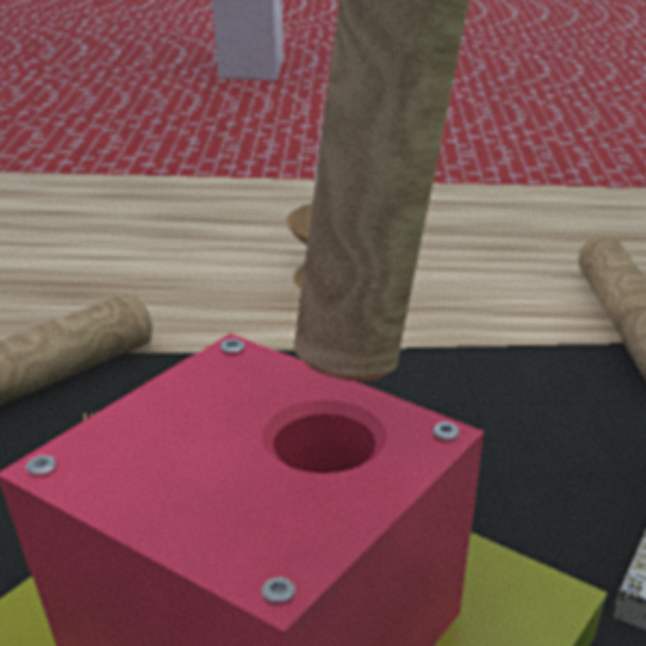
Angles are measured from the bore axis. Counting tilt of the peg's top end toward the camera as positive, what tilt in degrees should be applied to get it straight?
9°

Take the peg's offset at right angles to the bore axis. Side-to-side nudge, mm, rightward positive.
-3.9 mm

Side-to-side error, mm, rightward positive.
3.9 mm

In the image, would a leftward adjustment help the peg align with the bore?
Yes

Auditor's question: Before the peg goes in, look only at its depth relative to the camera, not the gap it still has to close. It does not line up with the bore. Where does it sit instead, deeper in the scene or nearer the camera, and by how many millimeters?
Deeper in the scene, 3.8 mm

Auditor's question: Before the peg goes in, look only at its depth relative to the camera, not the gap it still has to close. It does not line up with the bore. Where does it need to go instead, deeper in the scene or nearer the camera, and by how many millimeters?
Nearer the camera, 3.8 mm

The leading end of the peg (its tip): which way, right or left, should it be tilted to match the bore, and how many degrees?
Right, 9°

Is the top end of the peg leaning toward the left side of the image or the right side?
Right side
